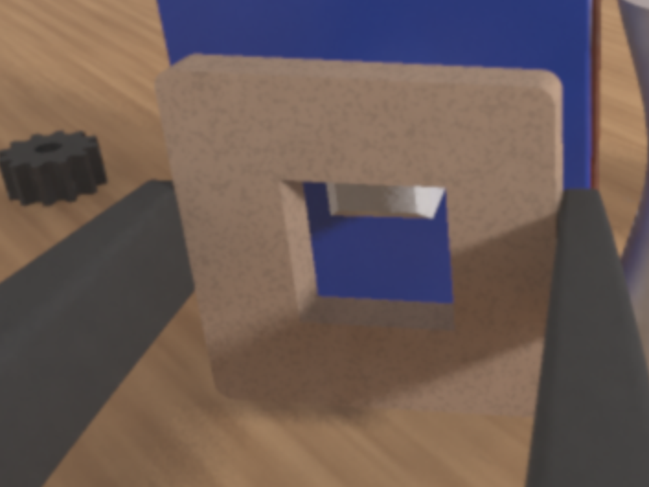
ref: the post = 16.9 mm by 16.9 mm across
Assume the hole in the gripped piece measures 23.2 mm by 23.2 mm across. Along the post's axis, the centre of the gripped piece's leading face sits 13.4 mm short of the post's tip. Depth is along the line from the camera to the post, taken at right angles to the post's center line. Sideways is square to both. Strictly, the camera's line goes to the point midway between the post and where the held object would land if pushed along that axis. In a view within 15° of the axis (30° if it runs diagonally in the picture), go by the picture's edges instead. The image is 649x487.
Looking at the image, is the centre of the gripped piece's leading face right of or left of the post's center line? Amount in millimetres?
6 mm right
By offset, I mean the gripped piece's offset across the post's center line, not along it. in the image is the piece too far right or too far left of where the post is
too far right
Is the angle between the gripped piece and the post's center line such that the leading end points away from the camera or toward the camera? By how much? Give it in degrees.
0°
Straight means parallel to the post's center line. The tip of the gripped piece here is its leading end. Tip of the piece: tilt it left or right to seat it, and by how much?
Left by 3°
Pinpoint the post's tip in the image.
x=373, y=176
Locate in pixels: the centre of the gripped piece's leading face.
x=385, y=233
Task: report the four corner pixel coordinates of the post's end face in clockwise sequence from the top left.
x=328, y=138, x=410, y=140, x=416, y=212, x=338, y=210
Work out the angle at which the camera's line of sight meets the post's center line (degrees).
30
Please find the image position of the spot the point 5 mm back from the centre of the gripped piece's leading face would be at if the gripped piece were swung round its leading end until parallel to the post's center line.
x=376, y=250
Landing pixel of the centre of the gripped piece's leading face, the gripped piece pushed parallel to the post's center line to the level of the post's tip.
x=405, y=193
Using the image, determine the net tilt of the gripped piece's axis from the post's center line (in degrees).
3
